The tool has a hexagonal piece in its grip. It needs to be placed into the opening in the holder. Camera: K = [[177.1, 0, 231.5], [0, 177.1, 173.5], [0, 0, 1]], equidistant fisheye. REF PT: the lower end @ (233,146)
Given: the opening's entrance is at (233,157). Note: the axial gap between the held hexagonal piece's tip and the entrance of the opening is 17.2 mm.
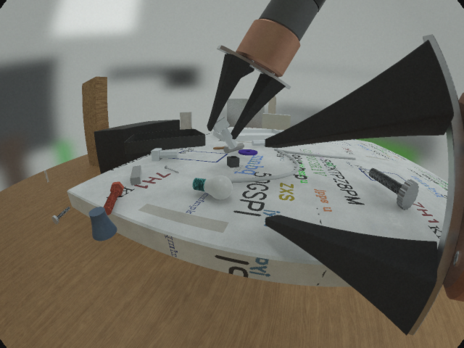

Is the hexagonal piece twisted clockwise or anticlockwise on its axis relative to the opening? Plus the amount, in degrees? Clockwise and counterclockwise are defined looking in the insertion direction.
Can't tell exactly from this view: somewhere between 32 degrees clockwise and 19 degrees anticlockwise. A closer look or another angle would help.
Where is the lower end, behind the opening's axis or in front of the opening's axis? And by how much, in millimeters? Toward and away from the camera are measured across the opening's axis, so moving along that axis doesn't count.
Can't tell exactly from this view: probably between 16.0 mm in front and 10.0 mm behind. I'd look again from closer, or from another side.
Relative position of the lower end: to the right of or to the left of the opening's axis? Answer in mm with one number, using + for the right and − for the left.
0.7
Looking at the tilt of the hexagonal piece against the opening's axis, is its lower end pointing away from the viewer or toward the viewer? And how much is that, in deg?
13 degrees away
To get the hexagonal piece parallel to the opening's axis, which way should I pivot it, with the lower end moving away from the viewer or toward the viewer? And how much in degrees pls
13 degrees toward
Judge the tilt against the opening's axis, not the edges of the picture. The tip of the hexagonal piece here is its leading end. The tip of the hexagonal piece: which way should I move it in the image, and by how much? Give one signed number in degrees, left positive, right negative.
30°
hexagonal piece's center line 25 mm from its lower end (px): (225,134)
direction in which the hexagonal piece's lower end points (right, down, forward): [0.50, 0.73, 0.48]
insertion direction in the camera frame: [-0.01, 0.94, 0.35]
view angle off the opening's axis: 75 degrees
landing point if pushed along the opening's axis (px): (233,157)
